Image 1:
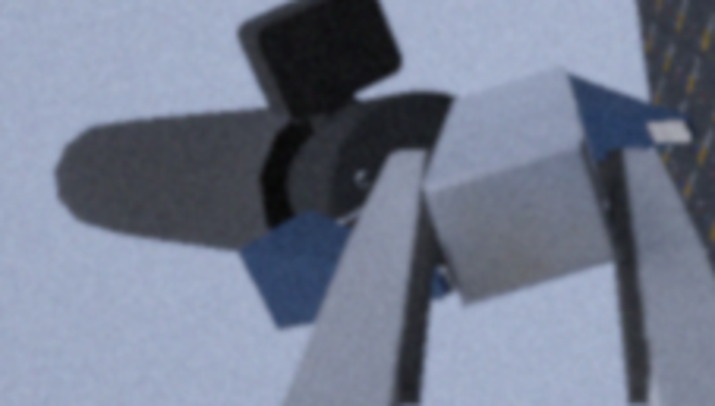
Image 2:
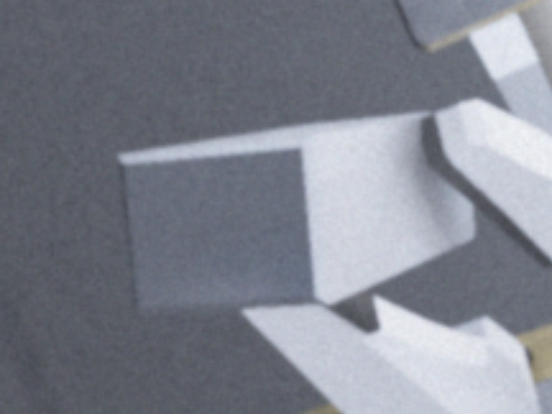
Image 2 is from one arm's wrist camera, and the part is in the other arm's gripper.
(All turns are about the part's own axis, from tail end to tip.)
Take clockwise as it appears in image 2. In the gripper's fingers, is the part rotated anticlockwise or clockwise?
clockwise
